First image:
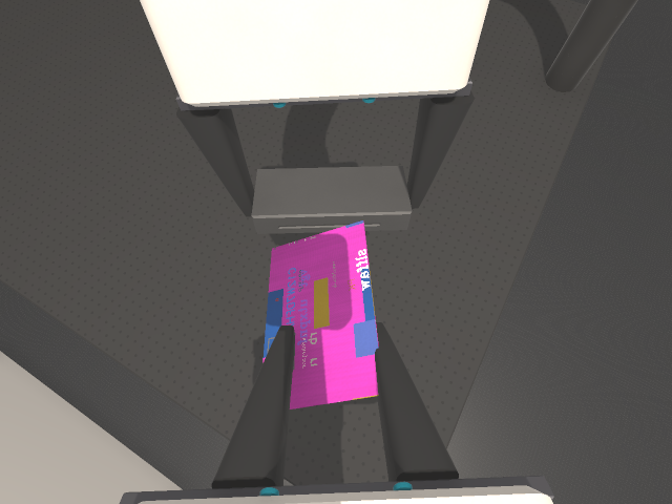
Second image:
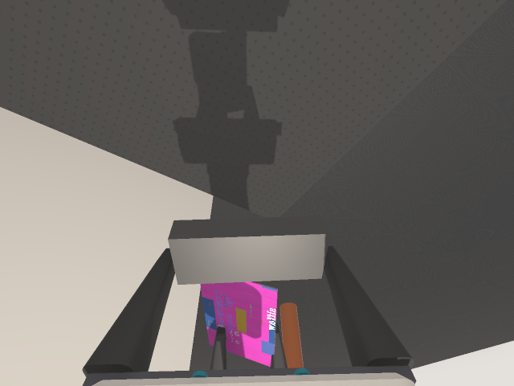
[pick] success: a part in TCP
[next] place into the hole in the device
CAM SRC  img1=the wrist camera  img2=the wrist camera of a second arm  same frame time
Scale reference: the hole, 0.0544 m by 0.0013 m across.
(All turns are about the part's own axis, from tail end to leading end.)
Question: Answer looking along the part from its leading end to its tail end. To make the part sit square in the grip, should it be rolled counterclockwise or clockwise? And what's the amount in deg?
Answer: counterclockwise, 22.9 degrees
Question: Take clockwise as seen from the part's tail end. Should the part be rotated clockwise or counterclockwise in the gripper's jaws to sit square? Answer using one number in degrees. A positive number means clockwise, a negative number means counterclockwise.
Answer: 22.9
